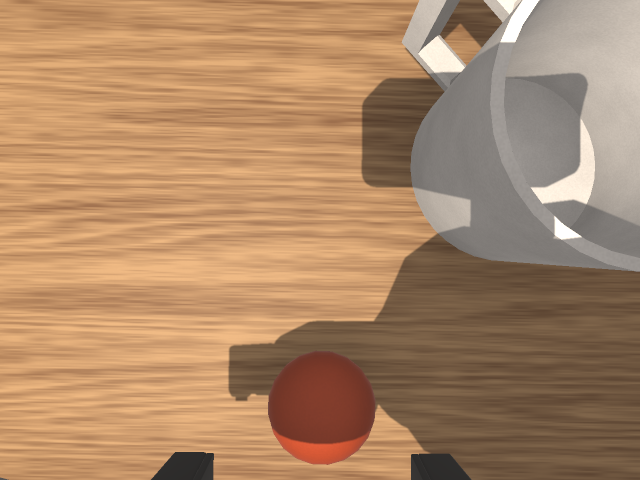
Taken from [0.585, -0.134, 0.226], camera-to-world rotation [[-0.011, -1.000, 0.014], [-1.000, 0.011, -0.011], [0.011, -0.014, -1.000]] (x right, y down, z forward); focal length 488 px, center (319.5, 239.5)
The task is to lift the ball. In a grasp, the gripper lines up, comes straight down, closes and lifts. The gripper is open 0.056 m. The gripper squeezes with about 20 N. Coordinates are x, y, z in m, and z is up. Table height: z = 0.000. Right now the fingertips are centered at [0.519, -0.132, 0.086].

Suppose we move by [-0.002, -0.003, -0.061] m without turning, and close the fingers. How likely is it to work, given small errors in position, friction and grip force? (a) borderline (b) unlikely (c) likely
c

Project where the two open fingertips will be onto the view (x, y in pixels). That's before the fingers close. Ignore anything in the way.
[252, 409] and [388, 410]
